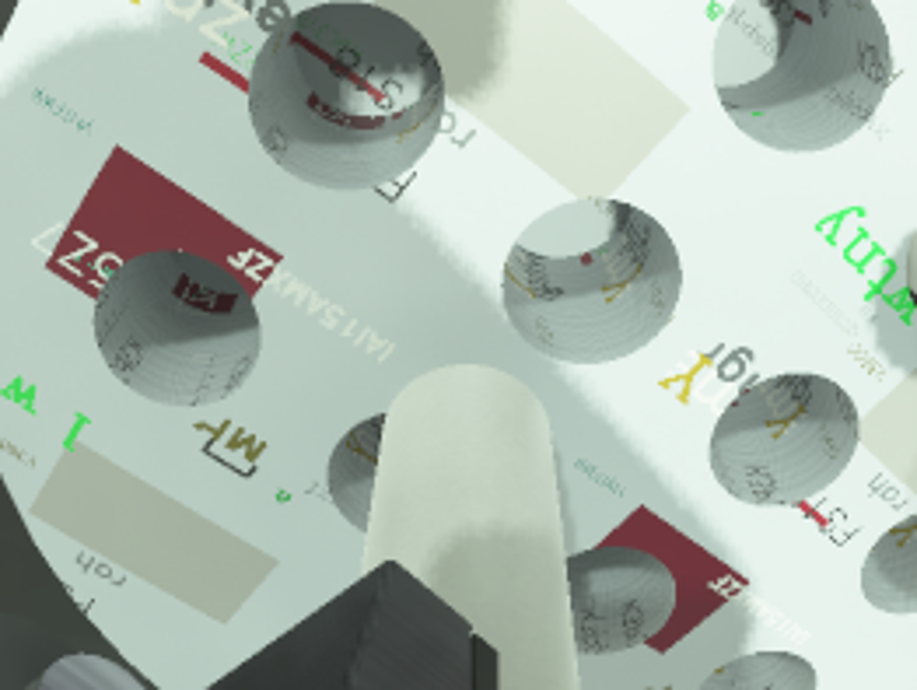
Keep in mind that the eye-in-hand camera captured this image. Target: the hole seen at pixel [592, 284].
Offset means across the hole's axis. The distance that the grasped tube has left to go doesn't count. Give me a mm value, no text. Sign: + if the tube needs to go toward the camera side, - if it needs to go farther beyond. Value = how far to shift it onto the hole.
10.2
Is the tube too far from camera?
Yes
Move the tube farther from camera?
No
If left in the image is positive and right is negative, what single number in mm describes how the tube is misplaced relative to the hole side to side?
+16.8 mm
